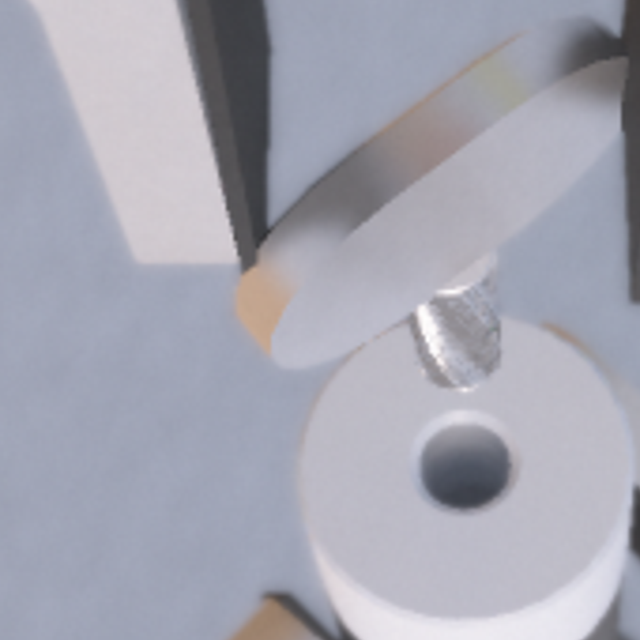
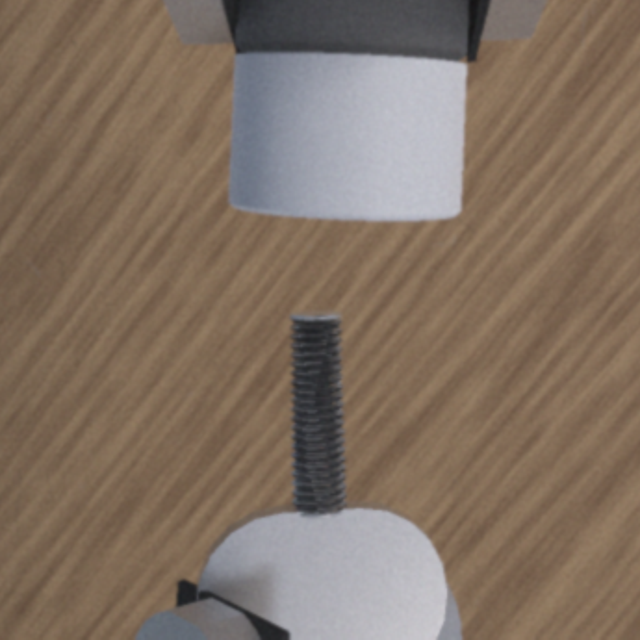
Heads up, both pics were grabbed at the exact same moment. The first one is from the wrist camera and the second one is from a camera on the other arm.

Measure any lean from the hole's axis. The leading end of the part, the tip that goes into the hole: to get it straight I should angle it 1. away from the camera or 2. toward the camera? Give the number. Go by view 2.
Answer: 2

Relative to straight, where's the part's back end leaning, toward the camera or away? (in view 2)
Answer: It's leaning toward the camera.

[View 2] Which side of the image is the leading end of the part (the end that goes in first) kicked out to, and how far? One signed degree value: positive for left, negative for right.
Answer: 3.5°

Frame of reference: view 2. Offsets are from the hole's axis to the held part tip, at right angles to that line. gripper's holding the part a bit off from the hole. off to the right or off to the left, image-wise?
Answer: to the left

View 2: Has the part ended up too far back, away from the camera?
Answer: Yes
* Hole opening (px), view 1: (464, 462)
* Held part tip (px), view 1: (458, 352)
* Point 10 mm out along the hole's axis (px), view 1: (458, 401)
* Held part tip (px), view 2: (315, 313)
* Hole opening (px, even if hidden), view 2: (344, 210)
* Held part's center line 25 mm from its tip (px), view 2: (321, 600)
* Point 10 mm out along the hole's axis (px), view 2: (340, 324)
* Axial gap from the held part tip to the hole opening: 9.5 mm
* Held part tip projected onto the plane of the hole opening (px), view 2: (320, 207)
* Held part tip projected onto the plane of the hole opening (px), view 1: (463, 413)

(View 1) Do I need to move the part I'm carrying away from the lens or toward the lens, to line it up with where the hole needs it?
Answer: I need to move it toward the lens.
